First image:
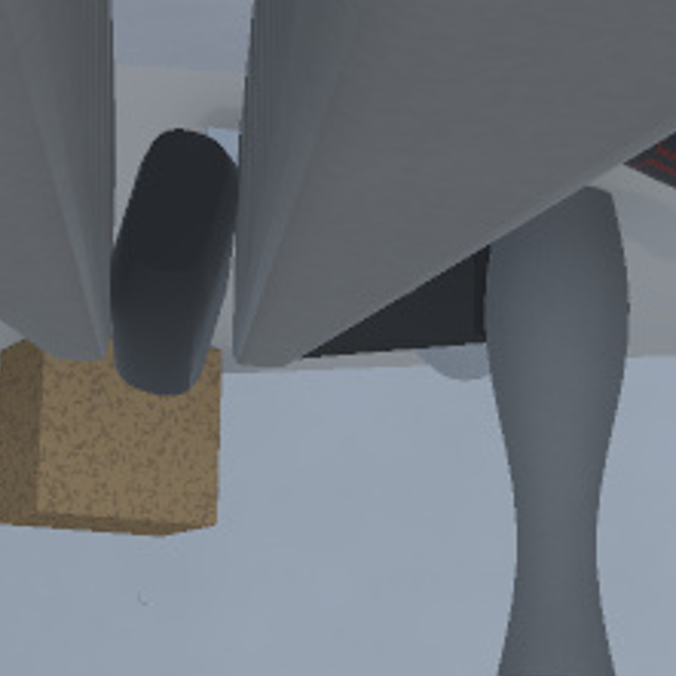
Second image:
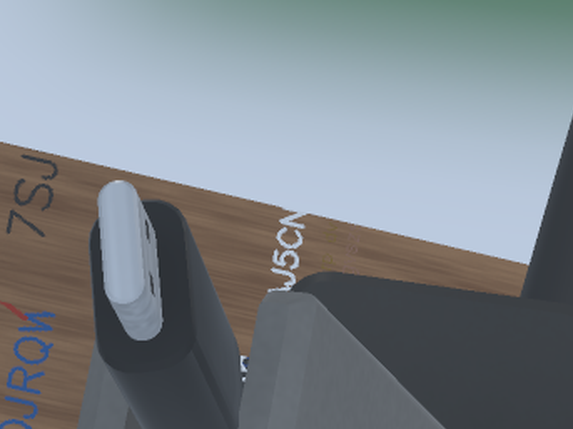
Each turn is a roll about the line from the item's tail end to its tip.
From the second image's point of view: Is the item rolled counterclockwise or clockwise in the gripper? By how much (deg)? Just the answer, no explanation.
Counterclockwise, 15 deg
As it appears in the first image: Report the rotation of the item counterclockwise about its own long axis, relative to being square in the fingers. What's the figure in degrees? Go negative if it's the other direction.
-15
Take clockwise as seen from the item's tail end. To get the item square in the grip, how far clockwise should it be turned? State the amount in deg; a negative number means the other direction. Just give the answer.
-15
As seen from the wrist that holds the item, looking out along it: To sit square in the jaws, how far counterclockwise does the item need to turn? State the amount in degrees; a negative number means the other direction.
15
